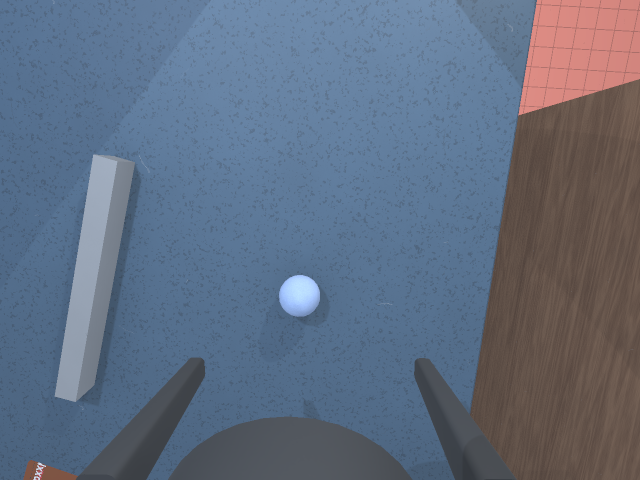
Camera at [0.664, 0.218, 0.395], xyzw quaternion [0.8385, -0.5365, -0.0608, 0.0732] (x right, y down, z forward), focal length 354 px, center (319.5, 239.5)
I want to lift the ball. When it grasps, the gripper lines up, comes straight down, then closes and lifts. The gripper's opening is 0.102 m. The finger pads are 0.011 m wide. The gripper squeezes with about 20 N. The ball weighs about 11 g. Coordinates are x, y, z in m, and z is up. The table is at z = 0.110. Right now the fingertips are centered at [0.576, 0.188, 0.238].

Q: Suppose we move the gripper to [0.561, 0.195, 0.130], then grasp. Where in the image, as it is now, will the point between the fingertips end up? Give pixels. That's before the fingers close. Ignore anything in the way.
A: [299, 305]

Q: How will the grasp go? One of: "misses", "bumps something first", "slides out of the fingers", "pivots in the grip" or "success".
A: success

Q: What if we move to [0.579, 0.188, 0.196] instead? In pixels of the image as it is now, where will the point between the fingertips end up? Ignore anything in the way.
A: [314, 325]

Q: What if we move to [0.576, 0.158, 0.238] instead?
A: [364, 391]

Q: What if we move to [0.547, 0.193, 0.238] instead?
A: [274, 410]

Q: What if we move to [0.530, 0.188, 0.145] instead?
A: [290, 351]

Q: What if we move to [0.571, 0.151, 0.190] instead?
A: [362, 355]

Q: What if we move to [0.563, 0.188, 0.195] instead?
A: [304, 345]

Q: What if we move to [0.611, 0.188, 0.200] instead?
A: [338, 280]

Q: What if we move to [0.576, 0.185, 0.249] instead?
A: [312, 382]
